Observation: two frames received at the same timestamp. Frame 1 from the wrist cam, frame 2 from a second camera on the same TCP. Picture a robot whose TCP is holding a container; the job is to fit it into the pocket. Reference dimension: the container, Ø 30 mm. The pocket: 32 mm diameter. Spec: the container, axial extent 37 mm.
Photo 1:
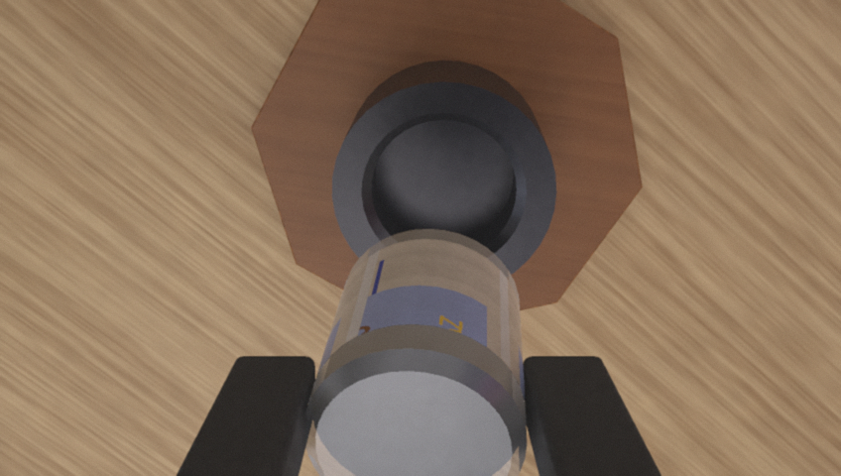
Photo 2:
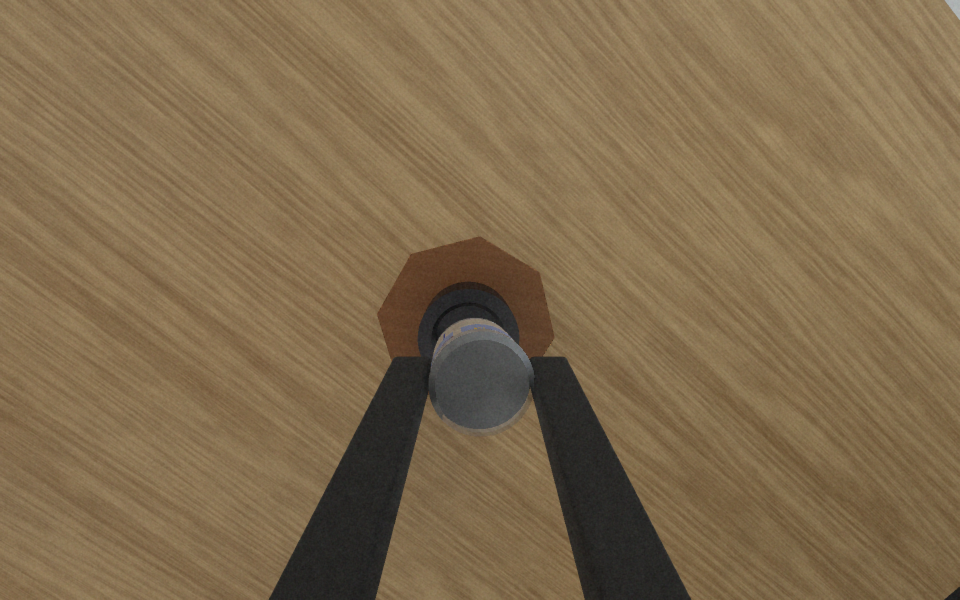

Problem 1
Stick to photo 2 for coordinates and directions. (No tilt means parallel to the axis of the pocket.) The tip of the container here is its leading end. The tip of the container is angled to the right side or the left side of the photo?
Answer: It is angled to the left side.
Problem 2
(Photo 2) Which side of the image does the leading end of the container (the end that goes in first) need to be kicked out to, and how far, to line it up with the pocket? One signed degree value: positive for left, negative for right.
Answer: -2°
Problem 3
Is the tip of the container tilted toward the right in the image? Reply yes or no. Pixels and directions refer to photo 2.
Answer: no
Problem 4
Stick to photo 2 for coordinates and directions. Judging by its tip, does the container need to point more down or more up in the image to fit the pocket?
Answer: up
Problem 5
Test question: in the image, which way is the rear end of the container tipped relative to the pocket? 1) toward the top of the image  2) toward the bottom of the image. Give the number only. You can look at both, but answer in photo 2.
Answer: 1
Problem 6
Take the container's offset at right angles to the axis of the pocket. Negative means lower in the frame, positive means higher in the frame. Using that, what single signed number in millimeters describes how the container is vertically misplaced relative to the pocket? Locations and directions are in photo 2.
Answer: +5.1 mm
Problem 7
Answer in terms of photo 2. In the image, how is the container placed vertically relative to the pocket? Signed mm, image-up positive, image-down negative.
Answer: +5.1 mm
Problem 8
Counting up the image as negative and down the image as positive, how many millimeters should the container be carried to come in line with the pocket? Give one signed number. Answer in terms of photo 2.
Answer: +5.1 mm
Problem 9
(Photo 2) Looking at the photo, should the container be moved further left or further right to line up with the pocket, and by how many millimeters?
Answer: Further left, 1.6 mm
